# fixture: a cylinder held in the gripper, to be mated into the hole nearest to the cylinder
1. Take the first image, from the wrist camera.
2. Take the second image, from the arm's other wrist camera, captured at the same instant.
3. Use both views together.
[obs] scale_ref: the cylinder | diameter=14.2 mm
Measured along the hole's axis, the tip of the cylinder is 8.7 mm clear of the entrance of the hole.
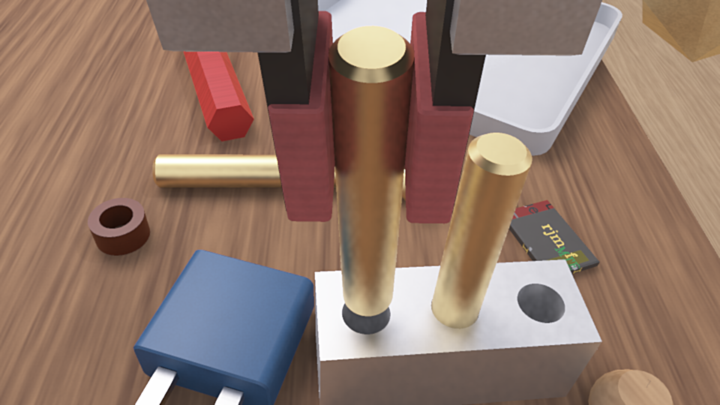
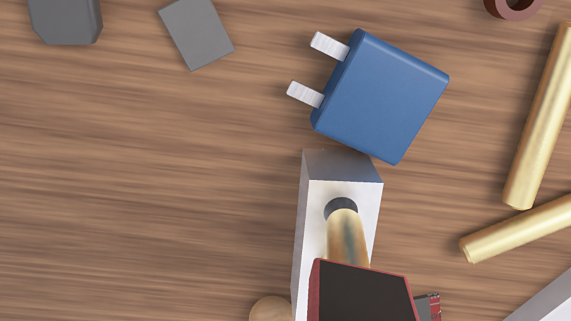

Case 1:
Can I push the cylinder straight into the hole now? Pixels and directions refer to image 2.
No. Swing the cylinder's rear end 5° right and 6° farther from the camera, pivoting on its tip. Then guide it straight in.
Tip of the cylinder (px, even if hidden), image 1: (367, 295)
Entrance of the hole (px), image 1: (366, 312)
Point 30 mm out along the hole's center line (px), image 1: (372, 246)
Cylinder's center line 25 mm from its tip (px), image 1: (368, 247)
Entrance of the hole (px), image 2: (340, 212)
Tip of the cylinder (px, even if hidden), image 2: (344, 223)
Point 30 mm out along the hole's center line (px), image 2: (353, 254)
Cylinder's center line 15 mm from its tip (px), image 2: (345, 241)
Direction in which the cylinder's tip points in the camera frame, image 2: [0.08, -0.32, 0.94]
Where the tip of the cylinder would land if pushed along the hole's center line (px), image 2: (340, 212)
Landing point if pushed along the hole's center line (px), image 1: (366, 312)
